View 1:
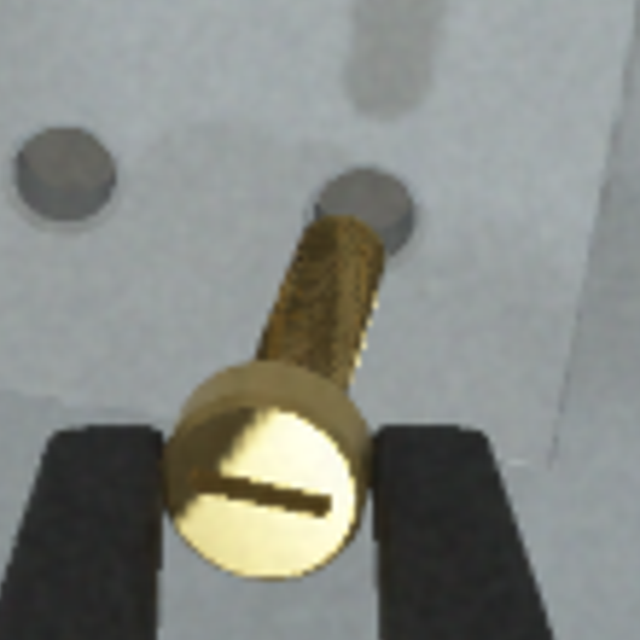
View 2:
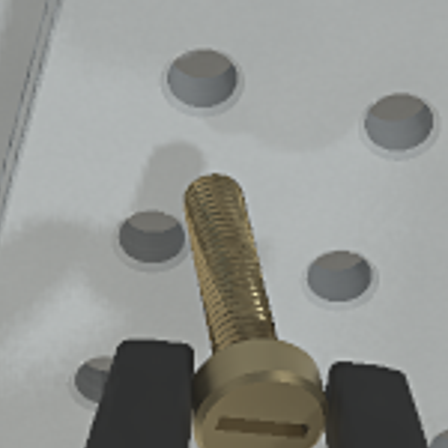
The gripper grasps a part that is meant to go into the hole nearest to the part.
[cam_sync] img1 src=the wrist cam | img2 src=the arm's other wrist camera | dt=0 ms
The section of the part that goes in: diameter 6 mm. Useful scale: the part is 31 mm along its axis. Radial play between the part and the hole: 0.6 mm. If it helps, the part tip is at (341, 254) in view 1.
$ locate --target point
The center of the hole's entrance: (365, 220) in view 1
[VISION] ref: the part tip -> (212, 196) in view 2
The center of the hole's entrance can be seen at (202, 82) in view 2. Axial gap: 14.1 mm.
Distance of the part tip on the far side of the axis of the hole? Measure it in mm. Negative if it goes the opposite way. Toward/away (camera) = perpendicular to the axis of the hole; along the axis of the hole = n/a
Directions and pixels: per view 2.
+3.9
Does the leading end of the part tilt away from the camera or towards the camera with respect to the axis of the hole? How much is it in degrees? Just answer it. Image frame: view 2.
towards, 0.7°
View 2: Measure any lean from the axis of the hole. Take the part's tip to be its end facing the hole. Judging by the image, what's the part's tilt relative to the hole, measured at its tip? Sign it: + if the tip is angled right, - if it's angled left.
-7.8°
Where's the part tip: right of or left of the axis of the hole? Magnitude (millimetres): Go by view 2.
right, 1.1 mm
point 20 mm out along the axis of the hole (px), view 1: (365, 348)
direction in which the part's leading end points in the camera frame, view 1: [0.16, -0.29, 0.94]
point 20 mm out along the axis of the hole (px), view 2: (200, 201)
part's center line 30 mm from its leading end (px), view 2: (260, 417)
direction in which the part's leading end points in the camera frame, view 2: [-0.16, -0.52, 0.84]
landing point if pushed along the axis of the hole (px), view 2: (213, 114)
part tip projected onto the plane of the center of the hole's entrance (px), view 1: (343, 170)
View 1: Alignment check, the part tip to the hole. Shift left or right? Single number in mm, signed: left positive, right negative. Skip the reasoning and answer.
-1.5
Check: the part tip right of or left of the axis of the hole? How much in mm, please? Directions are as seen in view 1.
left, 1.5 mm
